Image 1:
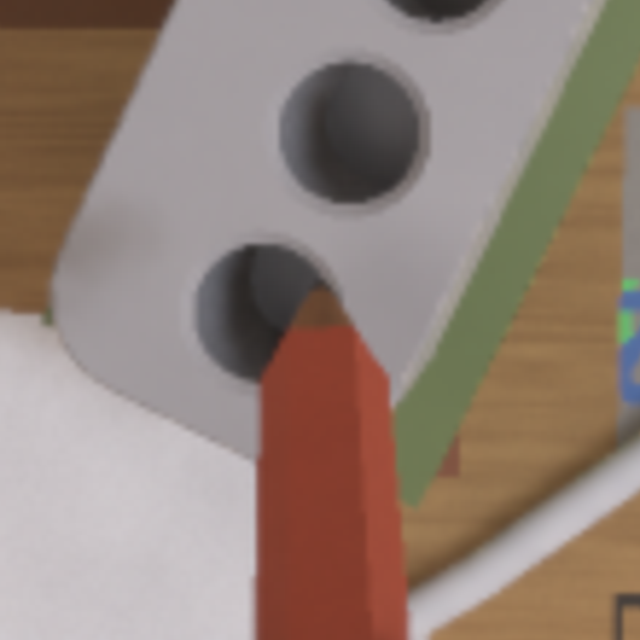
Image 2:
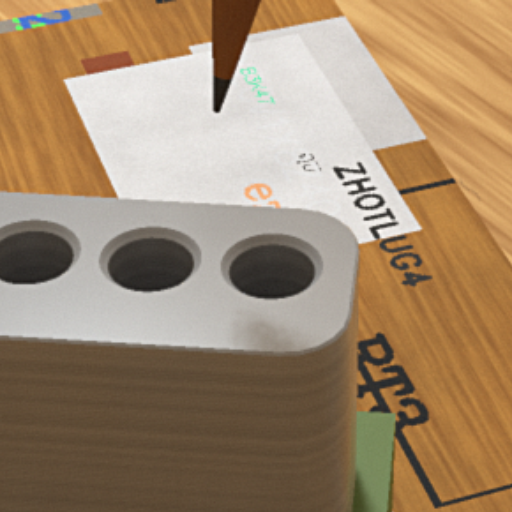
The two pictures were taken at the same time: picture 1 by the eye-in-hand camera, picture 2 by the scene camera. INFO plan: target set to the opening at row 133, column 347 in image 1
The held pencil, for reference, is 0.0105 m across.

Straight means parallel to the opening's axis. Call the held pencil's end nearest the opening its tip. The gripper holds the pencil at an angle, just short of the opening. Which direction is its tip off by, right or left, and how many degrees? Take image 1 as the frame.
Left, 7 degrees
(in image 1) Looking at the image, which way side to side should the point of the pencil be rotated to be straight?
Right
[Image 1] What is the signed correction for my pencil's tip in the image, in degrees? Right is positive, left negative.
7°
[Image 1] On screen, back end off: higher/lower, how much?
Lower, 15°
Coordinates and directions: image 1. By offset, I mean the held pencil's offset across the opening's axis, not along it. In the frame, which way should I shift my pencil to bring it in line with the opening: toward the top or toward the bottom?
top
